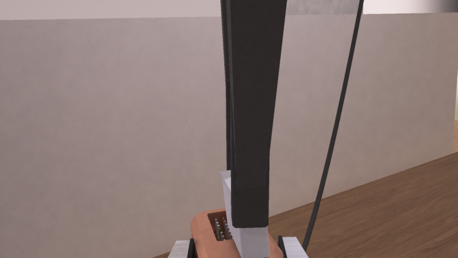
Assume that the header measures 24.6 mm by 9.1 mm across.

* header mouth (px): (223, 224)
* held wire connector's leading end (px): (247, 239)
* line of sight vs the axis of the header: 65 deg
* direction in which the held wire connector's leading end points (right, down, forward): [0.11, 0.97, 0.23]
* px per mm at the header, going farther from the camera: 1.2
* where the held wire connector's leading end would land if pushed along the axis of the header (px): (247, 242)
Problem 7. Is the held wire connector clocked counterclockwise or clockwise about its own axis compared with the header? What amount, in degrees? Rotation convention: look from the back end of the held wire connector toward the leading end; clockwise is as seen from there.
0 deg
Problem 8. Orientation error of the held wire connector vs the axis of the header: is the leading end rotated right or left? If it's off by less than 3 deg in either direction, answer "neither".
neither
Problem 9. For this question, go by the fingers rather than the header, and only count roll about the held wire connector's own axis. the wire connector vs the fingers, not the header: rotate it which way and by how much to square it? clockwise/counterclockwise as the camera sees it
clockwise, 9°
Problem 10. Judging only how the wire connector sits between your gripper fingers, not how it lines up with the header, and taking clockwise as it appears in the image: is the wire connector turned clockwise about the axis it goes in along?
No
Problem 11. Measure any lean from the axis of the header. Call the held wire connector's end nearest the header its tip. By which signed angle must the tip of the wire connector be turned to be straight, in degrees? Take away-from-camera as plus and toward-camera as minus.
-3°
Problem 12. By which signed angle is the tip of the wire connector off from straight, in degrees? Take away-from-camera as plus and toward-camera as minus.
+3°
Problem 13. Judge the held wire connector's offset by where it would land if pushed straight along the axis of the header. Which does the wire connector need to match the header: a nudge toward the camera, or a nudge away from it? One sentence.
It needs a nudge away from the camera.
